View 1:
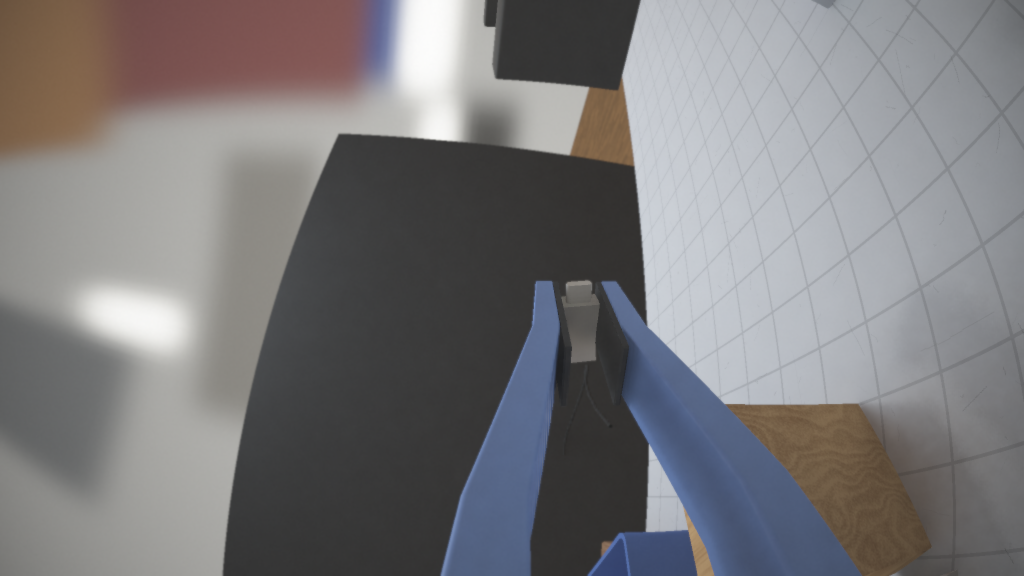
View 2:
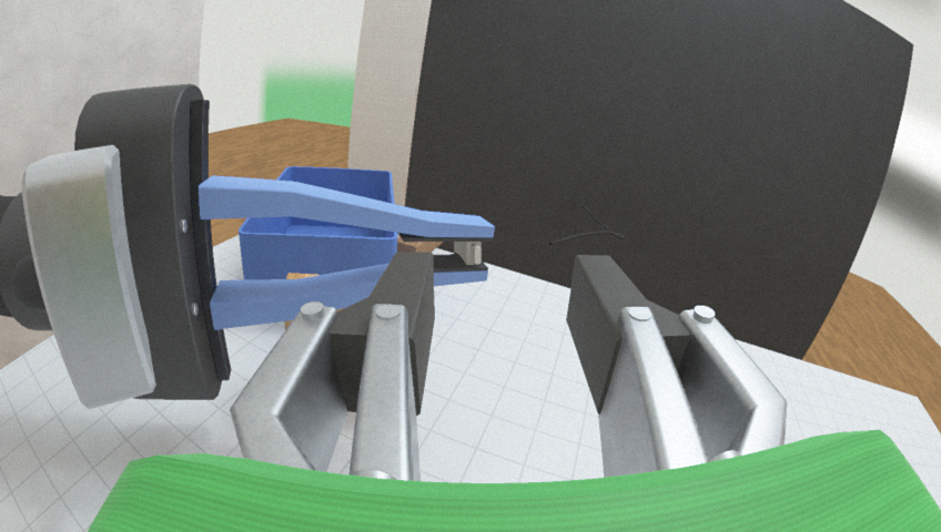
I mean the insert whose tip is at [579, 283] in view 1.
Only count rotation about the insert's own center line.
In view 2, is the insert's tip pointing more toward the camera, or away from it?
Toward
